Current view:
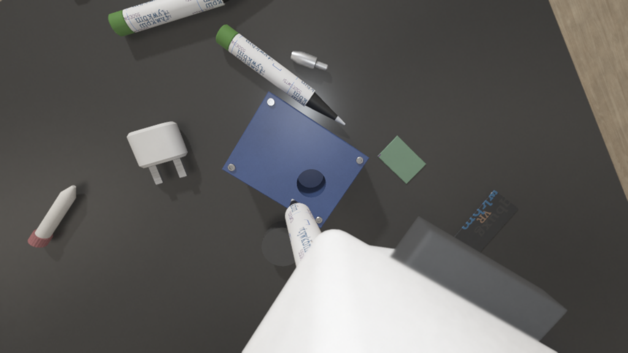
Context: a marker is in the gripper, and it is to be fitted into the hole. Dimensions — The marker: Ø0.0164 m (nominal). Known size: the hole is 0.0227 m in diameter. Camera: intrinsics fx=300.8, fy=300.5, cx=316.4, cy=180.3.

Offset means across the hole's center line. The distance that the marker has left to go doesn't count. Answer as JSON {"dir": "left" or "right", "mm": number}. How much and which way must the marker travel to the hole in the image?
{"dir": "right", "mm": 14.4}
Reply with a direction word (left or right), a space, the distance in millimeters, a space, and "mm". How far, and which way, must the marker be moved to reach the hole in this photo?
right 14.4 mm
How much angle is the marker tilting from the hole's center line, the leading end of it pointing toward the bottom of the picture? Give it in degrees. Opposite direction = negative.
1
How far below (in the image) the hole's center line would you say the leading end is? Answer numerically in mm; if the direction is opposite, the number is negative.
10.7
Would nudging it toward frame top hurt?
No
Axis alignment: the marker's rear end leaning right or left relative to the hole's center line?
Right
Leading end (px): x=292, y=200
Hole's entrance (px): x=311, y=183
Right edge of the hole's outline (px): x=325, y=183
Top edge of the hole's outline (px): x=311, y=169
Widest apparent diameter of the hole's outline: 29 px
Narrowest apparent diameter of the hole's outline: 28 px
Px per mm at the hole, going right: 1.3
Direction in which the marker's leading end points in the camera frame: [-0.17, -0.20, 0.96]
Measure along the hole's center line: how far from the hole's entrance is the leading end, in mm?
Can't tell exactly from nearly end-on: about 0 to 16 mm. A look from the side would help.
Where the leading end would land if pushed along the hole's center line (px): x=292, y=197
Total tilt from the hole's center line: 8°
